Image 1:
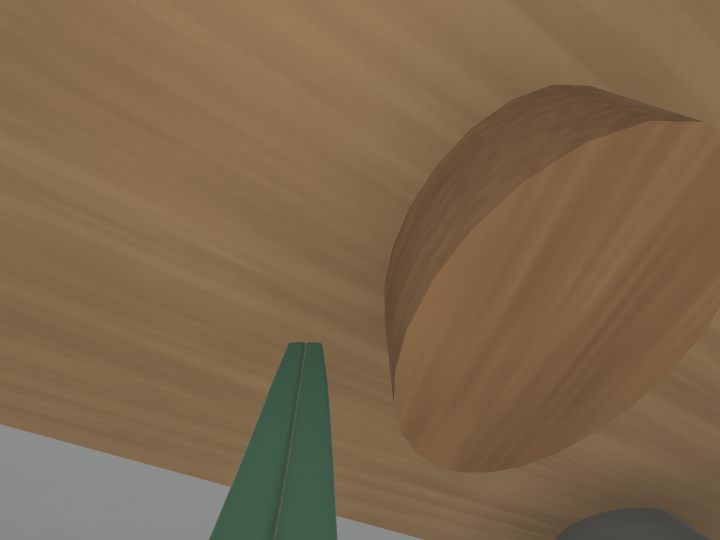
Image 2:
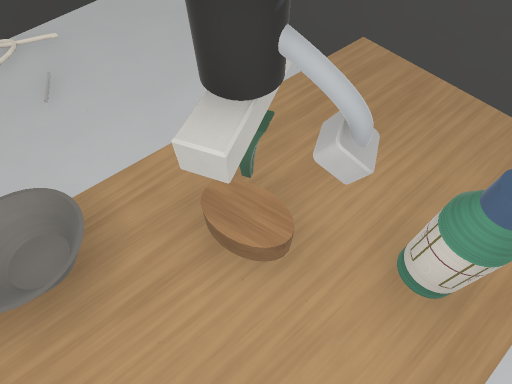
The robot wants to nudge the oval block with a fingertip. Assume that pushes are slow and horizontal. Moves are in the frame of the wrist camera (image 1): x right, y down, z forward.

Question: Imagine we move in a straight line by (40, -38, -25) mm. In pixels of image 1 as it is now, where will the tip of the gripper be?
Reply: (516, 166)

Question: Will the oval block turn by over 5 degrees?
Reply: Yes.

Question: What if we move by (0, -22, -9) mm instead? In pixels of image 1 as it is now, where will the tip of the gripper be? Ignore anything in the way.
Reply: (300, 259)
